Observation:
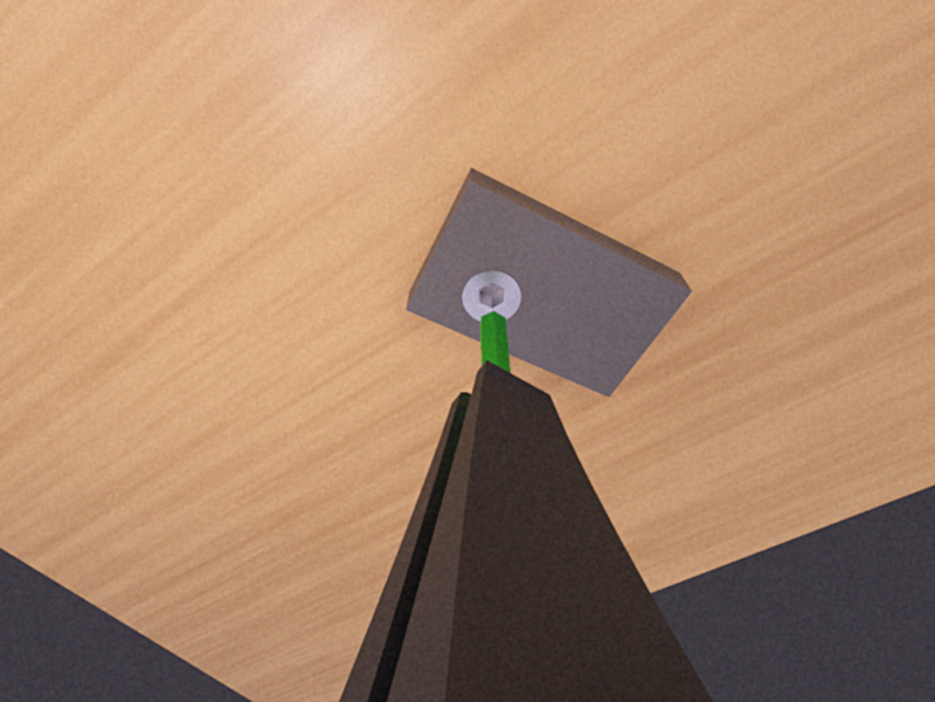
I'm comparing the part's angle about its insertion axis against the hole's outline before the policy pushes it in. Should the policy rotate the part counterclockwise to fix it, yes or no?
Yes.
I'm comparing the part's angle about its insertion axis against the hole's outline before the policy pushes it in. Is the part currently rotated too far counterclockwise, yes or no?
No.
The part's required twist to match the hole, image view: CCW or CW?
CCW
